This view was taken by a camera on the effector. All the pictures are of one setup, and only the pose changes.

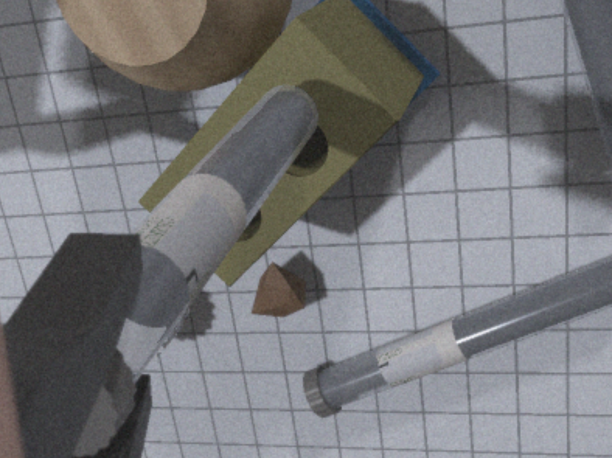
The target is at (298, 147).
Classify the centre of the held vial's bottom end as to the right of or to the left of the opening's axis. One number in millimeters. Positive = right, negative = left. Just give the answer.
+0.1
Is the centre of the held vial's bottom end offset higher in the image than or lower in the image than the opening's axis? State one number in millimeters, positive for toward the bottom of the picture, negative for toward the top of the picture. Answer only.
-10.1
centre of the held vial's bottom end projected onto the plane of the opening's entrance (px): (299, 104)

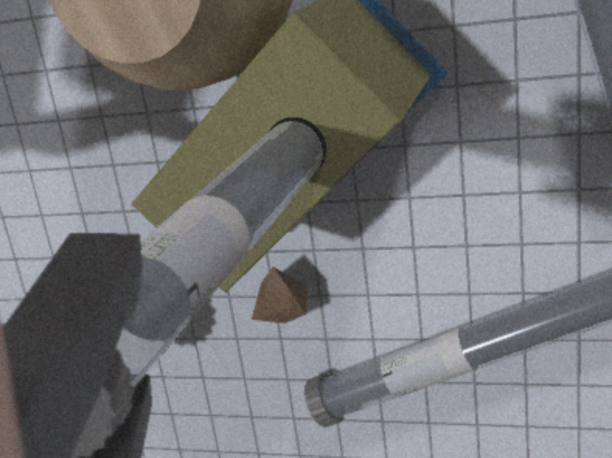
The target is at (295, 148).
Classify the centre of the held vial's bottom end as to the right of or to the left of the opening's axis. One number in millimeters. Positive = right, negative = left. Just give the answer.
0.0
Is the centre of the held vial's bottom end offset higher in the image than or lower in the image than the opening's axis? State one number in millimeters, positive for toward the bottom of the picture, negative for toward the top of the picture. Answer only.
+0.1
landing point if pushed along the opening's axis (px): (295, 149)
